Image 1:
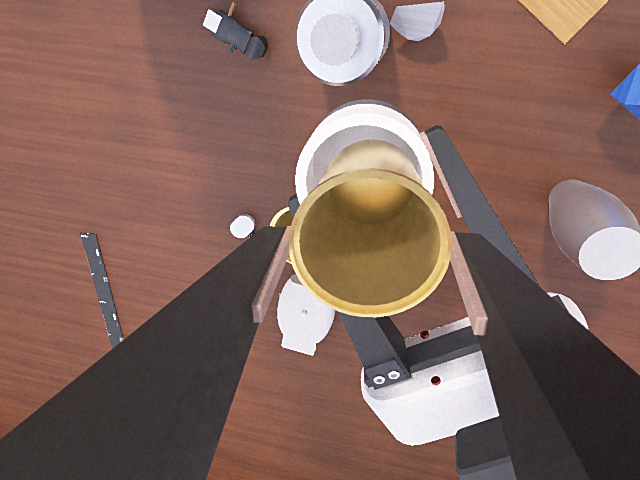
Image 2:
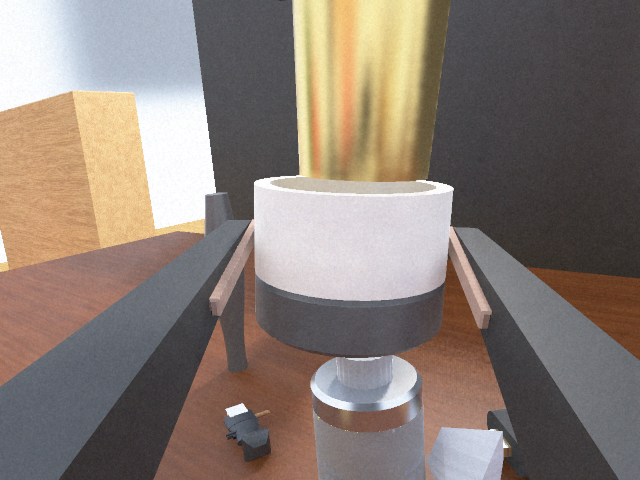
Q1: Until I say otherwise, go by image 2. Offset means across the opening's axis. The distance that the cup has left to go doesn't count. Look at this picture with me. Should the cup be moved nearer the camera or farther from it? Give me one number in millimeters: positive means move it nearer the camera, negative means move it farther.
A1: -0.7 mm
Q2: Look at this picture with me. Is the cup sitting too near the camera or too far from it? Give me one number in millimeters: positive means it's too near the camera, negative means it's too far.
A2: +0.7 mm
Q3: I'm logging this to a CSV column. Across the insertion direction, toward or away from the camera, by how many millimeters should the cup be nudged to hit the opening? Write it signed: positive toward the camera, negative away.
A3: -0.7
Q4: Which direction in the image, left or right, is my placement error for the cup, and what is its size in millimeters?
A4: Right, 2.7 mm
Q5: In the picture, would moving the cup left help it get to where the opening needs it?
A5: Yes
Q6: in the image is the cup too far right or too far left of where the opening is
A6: too far right
